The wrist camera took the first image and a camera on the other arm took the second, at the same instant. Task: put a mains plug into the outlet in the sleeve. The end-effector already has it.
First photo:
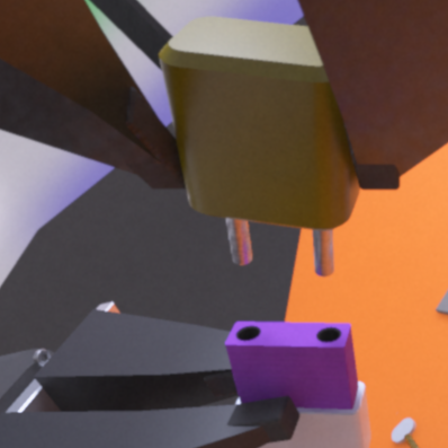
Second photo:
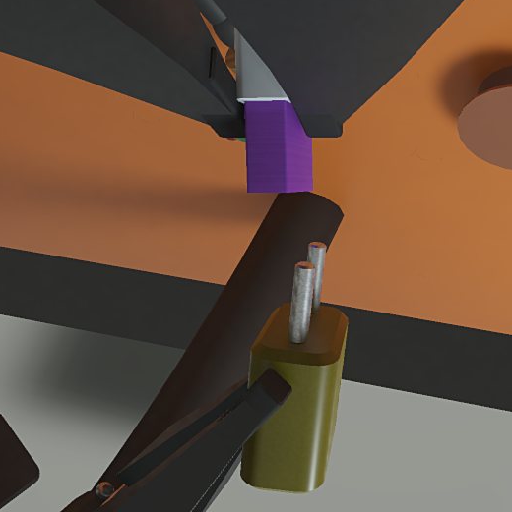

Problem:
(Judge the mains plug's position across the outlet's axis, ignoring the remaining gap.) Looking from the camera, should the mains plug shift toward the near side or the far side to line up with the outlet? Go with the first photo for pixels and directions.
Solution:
Near side

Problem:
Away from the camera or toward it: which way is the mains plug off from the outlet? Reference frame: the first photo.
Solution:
away
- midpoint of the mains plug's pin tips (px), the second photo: [312, 253]
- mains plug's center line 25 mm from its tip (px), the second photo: [301, 353]
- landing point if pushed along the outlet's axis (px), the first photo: [293, 317]
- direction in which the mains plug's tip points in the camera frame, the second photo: [0.13, -0.97, -0.21]
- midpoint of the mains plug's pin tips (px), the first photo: [283, 266]

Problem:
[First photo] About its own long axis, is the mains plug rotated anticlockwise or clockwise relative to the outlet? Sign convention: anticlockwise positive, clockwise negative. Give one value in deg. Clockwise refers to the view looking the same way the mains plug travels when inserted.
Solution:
-3

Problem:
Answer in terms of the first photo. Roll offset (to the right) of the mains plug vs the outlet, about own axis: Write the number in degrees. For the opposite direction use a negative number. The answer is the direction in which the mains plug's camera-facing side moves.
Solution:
-3

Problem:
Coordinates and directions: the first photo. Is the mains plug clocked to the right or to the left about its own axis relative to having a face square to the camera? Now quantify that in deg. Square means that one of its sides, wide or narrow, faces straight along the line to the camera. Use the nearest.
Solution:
20° left

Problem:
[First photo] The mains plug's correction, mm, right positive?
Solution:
-1.8 mm

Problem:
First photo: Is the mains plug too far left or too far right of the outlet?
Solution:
right

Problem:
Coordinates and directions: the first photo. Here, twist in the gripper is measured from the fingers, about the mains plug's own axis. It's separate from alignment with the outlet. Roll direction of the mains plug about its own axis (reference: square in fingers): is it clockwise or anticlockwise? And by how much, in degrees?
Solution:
8° clockwise
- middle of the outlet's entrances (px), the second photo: [283, 191]
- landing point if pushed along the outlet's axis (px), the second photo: [310, 191]

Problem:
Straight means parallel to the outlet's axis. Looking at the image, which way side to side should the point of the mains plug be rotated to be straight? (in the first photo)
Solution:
Right

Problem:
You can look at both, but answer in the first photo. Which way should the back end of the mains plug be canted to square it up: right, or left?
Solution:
It should be canted left.
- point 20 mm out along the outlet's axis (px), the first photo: [273, 259]
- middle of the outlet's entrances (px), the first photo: [288, 333]
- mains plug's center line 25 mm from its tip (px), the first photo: [274, 171]

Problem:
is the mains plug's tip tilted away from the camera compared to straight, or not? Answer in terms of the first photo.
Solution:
yes

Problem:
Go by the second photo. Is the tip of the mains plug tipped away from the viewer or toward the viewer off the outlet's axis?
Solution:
toward

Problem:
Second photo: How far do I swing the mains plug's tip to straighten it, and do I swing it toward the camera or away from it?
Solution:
9°, away from the camera

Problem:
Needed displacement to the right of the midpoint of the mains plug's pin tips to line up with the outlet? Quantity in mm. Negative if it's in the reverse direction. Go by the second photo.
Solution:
-6.2

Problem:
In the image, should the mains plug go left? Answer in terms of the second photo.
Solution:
Yes
